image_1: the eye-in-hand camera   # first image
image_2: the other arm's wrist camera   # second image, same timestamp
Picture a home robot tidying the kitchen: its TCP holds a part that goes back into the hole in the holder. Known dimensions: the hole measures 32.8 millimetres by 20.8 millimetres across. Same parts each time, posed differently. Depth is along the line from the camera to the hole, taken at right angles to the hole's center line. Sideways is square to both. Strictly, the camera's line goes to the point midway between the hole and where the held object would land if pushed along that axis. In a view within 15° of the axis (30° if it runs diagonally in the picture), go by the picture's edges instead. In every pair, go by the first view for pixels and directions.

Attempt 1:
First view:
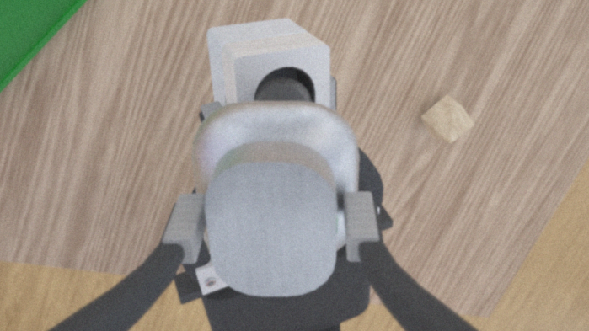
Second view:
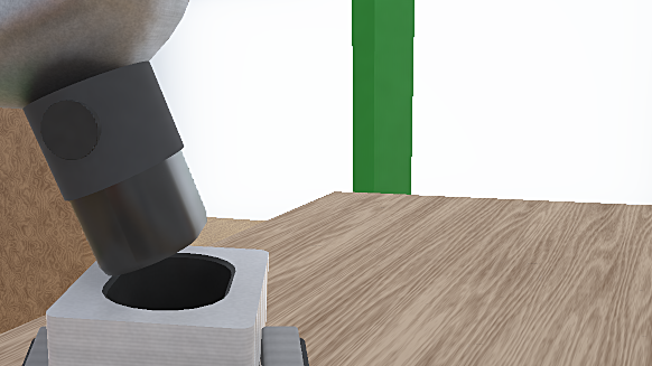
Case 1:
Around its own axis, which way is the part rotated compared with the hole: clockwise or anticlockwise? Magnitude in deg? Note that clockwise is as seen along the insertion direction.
clockwise, 0.6 degrees
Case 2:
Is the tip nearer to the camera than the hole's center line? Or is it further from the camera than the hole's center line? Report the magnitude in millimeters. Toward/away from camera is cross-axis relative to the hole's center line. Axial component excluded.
nearer, 3 mm
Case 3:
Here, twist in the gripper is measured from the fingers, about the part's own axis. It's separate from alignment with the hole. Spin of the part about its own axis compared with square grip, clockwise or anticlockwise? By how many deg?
clockwise, 0.6 degrees
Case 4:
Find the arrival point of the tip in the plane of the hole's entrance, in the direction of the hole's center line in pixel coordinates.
[278, 112]
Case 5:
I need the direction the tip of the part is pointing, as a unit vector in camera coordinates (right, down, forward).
[-0.01, -0.50, 0.87]

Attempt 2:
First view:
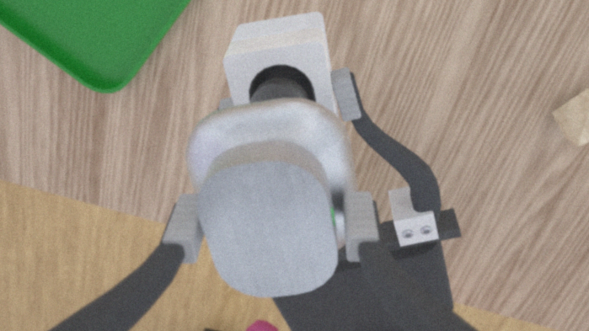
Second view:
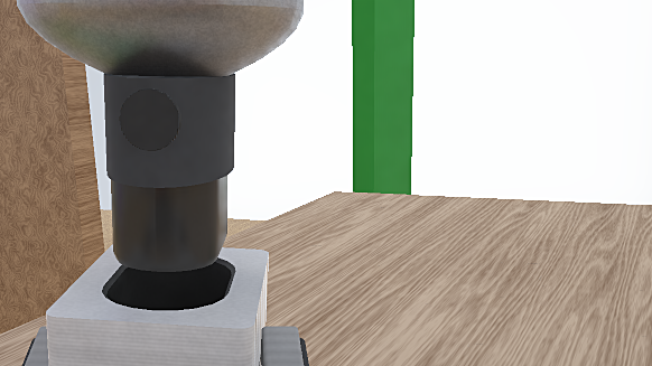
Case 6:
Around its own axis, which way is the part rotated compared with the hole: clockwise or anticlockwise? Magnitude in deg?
0.0 degrees
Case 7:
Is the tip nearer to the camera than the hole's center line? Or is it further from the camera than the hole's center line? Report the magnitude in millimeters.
0 mm
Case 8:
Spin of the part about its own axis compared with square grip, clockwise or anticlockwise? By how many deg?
anticlockwise, 8.8 degrees
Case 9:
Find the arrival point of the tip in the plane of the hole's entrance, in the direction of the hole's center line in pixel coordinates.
[285, 111]
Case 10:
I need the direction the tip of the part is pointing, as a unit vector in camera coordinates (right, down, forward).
[0.01, -0.50, 0.87]

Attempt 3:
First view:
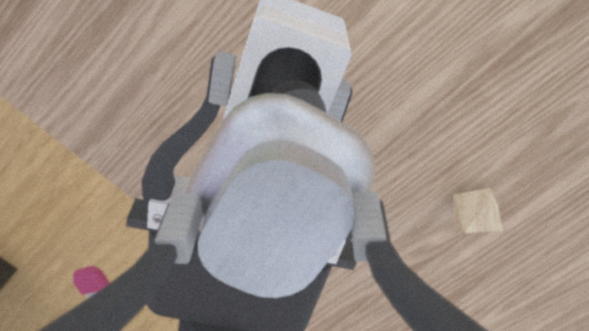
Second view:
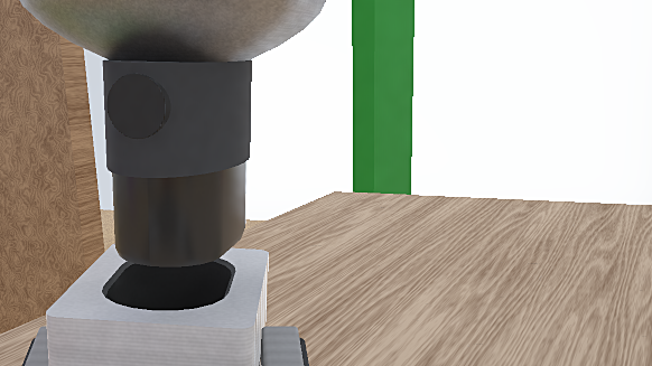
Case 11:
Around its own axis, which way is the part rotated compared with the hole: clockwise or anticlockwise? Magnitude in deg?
clockwise, 10.6 degrees
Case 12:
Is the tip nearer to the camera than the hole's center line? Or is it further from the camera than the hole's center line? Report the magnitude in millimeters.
further, 5 mm
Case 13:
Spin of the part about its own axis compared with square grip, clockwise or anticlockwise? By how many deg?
clockwise, 31.5 degrees
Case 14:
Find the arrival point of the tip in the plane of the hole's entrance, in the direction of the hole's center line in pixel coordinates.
[286, 108]
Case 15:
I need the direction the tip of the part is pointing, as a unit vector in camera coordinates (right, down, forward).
[-0.01, -0.50, 0.87]
